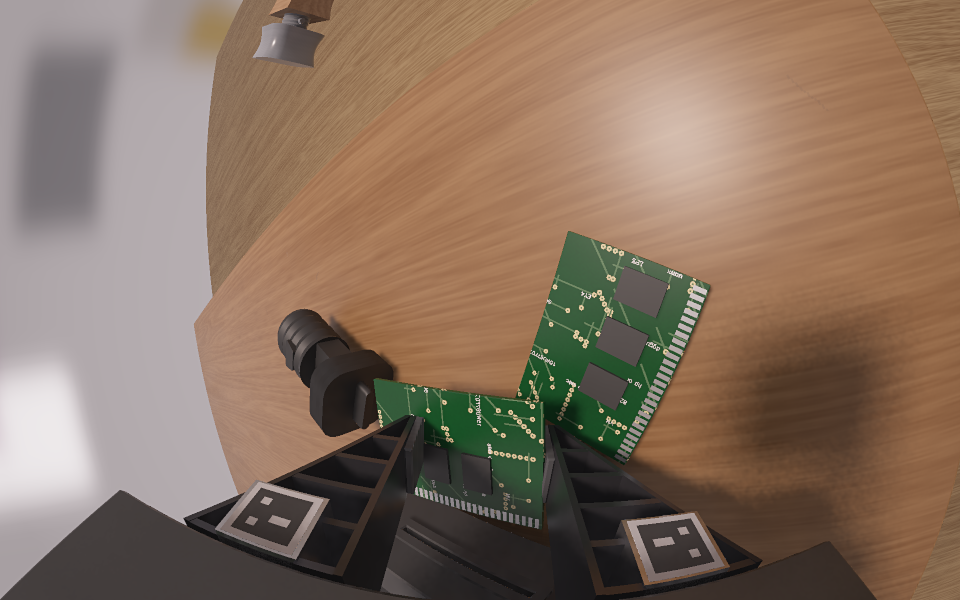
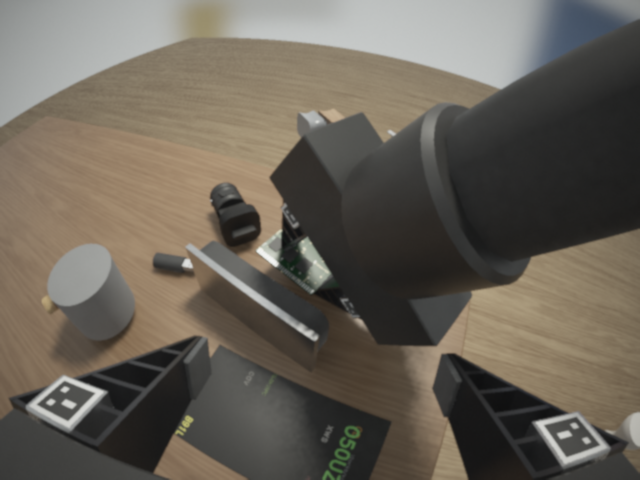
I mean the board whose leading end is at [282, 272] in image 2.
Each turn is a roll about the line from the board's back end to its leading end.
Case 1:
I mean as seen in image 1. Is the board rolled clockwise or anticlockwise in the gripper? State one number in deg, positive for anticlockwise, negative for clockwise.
-26
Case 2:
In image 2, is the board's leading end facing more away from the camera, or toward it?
Toward
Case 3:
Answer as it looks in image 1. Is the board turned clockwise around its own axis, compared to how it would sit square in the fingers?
Yes
